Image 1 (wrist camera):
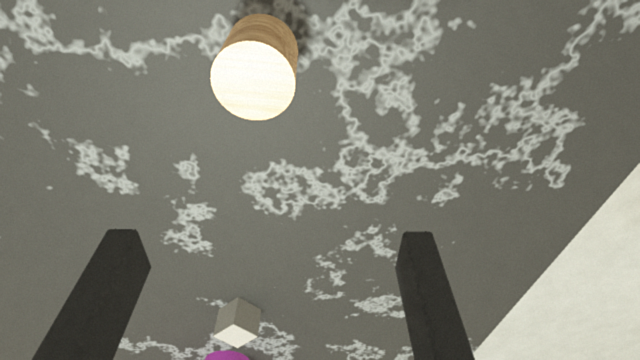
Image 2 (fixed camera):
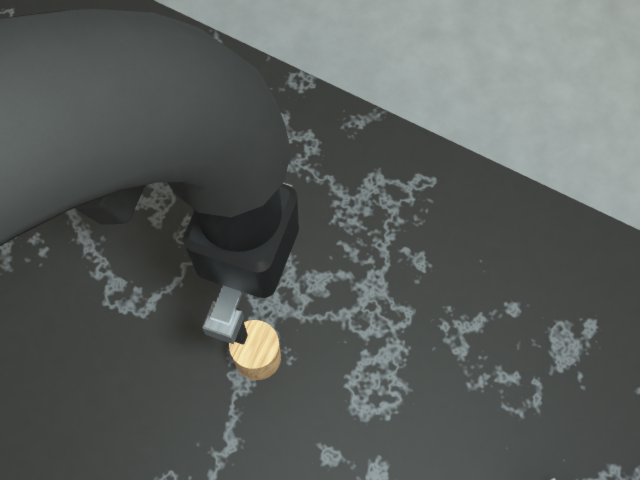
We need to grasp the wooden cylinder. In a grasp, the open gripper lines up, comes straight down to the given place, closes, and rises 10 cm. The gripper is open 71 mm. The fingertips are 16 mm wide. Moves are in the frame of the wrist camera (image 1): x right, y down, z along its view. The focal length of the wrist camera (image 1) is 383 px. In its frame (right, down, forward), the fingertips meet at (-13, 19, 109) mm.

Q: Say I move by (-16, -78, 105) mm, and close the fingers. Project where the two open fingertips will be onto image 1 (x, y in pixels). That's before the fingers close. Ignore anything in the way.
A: (203, 74) and (330, 76)

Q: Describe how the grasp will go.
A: It's held firmly, and lifts cleanly.
